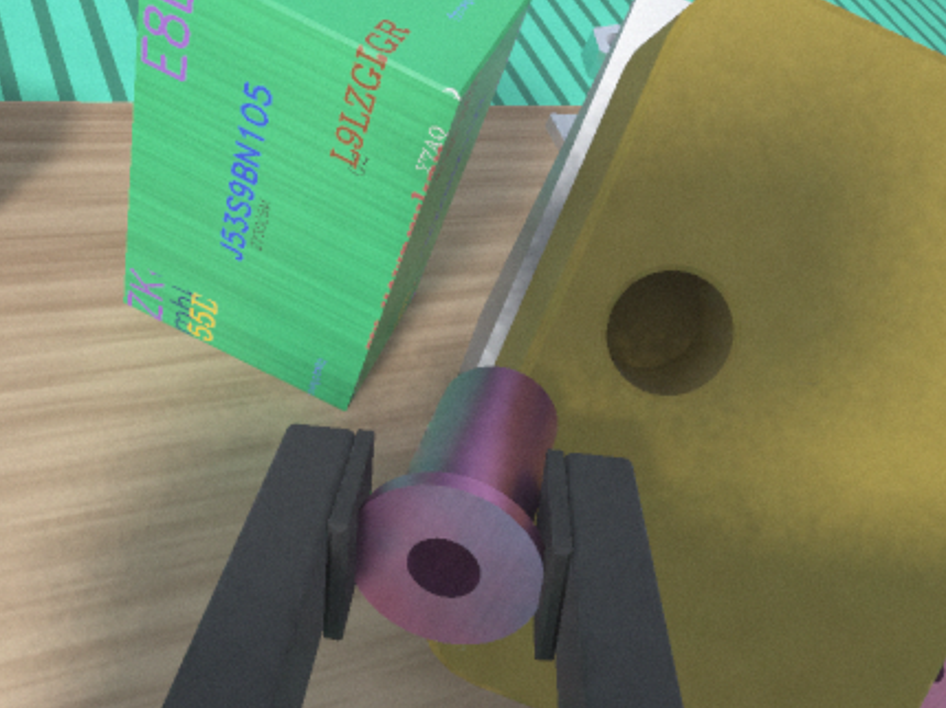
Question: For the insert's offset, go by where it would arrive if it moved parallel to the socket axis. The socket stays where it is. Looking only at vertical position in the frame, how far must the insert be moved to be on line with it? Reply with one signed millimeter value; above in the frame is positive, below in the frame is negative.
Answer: +8 mm

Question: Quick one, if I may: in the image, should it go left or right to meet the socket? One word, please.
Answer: right

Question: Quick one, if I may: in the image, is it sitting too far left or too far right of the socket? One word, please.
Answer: left

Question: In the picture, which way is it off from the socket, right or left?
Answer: left

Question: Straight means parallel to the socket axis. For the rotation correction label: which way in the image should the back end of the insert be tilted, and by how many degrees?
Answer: Right, 12°

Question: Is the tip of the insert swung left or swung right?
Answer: It's swung right.

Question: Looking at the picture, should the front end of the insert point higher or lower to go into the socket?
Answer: lower

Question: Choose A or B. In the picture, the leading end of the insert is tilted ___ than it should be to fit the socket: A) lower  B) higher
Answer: B

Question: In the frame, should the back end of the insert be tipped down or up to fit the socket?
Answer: up
